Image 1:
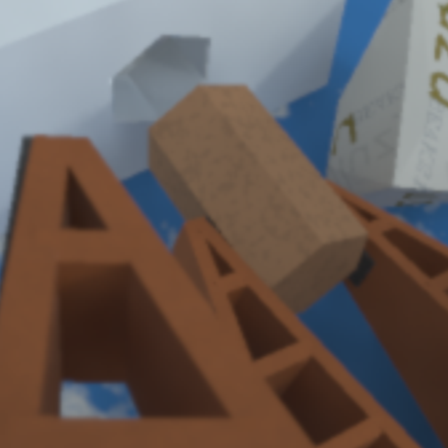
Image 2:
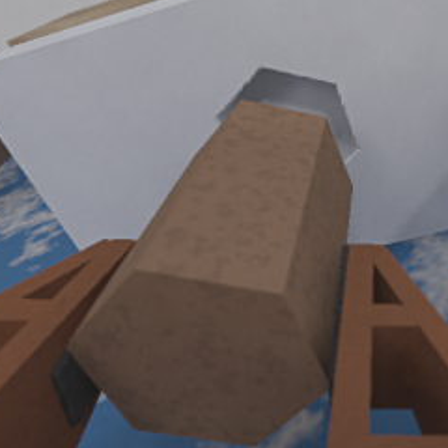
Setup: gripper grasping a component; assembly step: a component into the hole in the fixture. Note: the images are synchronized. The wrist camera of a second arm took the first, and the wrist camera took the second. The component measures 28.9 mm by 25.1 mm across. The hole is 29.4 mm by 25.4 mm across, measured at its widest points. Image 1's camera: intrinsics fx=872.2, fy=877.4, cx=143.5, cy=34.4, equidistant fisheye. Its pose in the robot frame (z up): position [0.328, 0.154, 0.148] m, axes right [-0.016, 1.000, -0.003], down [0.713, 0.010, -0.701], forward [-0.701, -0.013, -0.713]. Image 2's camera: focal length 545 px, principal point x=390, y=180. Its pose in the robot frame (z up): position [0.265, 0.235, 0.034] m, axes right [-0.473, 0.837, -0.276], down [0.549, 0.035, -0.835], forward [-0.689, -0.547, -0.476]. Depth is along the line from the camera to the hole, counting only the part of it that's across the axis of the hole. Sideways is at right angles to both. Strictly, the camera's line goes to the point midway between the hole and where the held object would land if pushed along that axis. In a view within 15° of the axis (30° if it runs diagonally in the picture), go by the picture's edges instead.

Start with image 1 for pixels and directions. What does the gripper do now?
It's lined up and straight, so guide it straight in.
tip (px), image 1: x=196, y=126
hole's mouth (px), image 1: x=161, y=80
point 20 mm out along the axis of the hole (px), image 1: x=206, y=138
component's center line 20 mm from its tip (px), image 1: x=245, y=190
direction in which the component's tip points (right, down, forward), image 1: [-0.48, -0.62, 0.61]
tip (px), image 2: x=275, y=170
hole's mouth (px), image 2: x=288, y=134
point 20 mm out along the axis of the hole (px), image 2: x=271, y=181
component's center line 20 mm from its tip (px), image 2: x=251, y=234
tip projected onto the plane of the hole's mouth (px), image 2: x=288, y=134
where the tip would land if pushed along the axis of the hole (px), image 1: x=161, y=80
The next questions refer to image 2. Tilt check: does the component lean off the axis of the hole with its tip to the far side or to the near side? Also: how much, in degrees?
0.2 degrees to the near side
